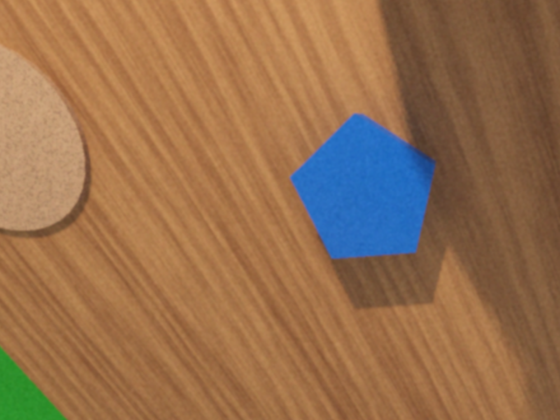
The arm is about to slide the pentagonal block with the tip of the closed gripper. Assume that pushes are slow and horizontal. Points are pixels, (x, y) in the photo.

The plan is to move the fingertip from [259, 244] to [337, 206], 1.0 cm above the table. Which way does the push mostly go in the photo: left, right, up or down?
right

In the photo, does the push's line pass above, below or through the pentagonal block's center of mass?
Through it

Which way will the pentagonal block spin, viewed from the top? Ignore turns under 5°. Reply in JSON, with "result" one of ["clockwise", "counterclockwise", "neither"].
{"result": "neither"}
